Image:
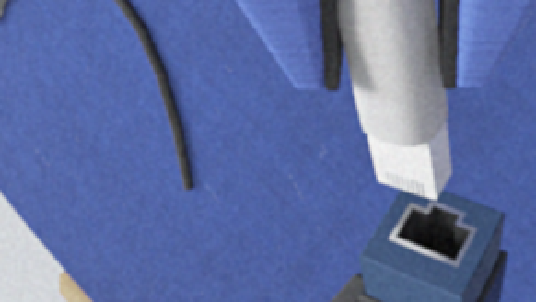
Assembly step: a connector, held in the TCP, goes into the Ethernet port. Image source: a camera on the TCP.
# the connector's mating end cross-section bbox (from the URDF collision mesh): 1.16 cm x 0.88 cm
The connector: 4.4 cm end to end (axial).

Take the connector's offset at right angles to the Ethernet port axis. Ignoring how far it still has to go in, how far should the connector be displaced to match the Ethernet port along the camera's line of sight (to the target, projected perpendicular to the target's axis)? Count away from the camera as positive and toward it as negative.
-7.3 mm
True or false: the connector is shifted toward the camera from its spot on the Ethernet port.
False
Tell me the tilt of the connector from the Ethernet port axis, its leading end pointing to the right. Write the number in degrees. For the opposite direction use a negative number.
4
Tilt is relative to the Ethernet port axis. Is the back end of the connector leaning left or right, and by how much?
Left, 4°
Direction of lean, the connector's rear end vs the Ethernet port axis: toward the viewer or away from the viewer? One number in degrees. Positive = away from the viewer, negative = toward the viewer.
5
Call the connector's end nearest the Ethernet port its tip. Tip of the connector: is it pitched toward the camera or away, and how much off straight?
Toward, 5°
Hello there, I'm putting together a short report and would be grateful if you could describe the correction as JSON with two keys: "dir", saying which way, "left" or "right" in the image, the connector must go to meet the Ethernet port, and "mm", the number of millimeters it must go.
{"dir": "right", "mm": 2.9}
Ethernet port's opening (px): (433, 234)
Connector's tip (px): (415, 178)
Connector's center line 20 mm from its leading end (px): (401, 97)
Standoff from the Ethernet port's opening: 0.0078 m
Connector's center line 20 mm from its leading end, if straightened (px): (411, 104)
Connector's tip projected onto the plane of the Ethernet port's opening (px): (416, 201)
